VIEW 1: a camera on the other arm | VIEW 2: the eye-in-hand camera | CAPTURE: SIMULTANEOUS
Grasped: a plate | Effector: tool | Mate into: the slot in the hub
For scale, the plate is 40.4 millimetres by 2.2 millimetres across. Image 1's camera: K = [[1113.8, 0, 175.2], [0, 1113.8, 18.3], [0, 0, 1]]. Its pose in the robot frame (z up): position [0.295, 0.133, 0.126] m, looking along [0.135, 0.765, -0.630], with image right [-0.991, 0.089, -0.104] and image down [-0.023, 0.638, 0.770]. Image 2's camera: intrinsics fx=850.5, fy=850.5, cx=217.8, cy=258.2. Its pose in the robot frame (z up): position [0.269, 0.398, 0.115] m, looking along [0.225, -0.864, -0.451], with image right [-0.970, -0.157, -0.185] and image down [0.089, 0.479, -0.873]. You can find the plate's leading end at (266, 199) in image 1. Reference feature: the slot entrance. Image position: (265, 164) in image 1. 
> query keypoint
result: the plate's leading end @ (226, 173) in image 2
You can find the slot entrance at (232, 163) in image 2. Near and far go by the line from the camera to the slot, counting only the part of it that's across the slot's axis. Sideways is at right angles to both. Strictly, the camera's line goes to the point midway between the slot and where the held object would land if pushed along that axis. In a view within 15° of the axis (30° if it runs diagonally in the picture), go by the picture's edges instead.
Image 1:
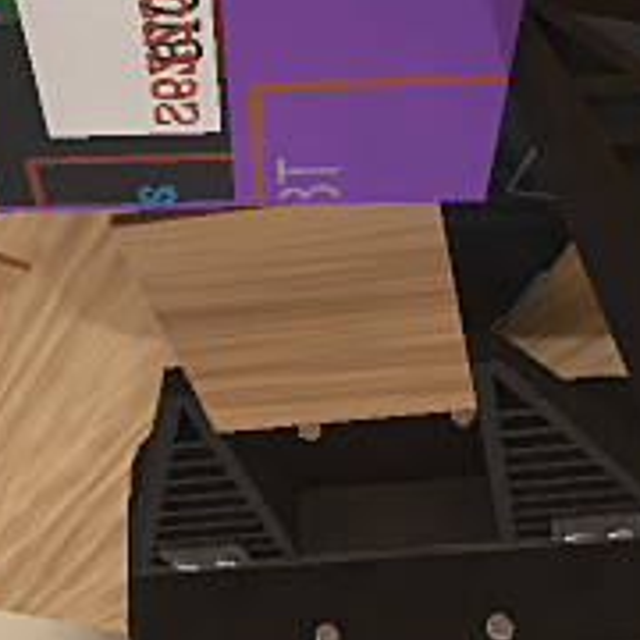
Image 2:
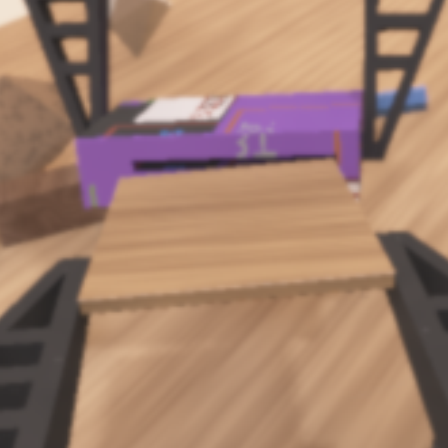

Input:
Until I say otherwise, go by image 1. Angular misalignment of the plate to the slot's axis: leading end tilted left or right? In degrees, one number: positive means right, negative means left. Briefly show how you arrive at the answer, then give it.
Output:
Leading end at (266, 199)
50 mm back along its center line: (336, 395)
If it were straight, that would be at (273, 393)
The difference has a component of 62.2 px right
At about 6.59 px/mm, that's 62.2 / 6.59 = 9.4 mm
Its rear end leans asin(9.4 / 50) = 11° that way, so its leading end points left
Answer: -11

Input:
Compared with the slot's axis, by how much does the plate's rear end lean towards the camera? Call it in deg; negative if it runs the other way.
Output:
1

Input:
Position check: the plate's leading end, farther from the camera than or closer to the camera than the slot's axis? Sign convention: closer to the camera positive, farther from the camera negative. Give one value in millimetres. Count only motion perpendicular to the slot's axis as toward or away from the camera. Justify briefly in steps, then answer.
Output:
Image 1: leading end at (266, 199), slot at (265, 164)
Image 2: leading end at (226, 173), slot at (232, 163)
Let g be the gap along the axis, d the offset away from image 1's camera, and s the offset to the right in image 1
s ≈ 0.0 mm
In image 1 it looks 4.2 mm out along the axis: 0.61 g - 0.79 d = 4.2
In image 2 it looks 2.2 mm out along the axis: 0.33 g + 0.8 d - 0.5 s = 2.2
Solving: g = 6.8 mm, d = -0.1 mm
Answer: 0.1
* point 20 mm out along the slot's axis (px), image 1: (269, 259)
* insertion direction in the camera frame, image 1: [-0.08, -0.71, -0.70]
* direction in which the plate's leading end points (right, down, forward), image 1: [-0.26, -0.70, -0.66]
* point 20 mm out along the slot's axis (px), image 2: (214, 197)
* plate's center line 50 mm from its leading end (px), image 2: (235, 275)
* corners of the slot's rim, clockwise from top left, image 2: (131, 160), (337, 153), (337, 166), (133, 173)
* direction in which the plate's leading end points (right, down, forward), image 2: [-0.01, -0.37, 0.93]
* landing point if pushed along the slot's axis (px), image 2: (232, 163)
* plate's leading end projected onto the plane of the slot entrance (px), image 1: (265, 165)

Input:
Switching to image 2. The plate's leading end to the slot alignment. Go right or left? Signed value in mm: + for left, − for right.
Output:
0.0
